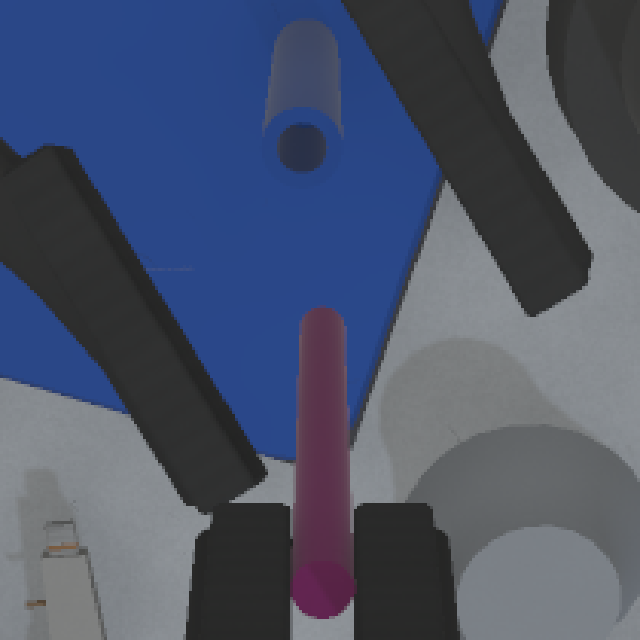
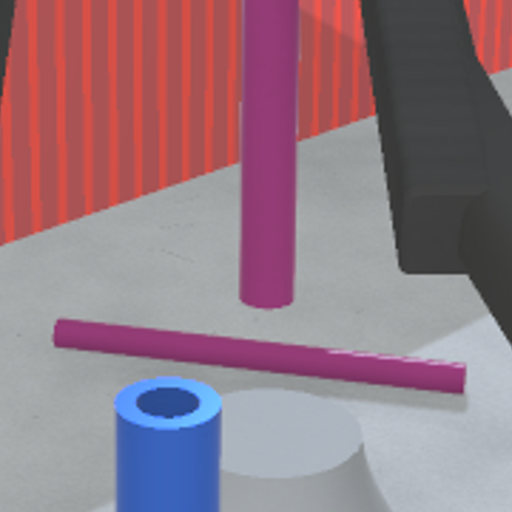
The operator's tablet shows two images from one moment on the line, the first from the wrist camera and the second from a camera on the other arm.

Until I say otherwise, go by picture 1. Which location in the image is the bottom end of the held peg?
(322, 328)

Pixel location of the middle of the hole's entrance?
(302, 147)

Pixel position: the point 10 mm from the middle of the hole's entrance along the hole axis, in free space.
(301, 167)

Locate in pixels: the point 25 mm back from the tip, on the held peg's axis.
(322, 400)

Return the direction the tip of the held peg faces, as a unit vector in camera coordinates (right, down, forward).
[0.00, -0.43, 0.90]

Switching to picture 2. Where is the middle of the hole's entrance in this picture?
(168, 402)

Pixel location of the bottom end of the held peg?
(266, 297)

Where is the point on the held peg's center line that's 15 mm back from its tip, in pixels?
(269, 148)

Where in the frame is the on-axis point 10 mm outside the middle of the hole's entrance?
(167, 294)

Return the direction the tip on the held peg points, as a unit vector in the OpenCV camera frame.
[0.00, 0.96, 0.28]

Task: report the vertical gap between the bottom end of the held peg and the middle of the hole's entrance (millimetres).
1.3

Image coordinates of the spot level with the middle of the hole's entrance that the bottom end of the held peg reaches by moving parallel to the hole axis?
(266, 310)

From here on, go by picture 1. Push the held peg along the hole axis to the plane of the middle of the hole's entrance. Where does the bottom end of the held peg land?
(322, 325)

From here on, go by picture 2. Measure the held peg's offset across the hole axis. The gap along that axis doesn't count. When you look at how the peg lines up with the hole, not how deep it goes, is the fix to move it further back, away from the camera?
No

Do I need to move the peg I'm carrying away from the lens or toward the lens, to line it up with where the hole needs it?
I need to move it toward the lens.

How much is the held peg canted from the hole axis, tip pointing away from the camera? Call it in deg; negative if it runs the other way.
0

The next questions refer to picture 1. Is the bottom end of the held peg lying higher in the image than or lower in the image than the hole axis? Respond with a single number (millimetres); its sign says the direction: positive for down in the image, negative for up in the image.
+20.4
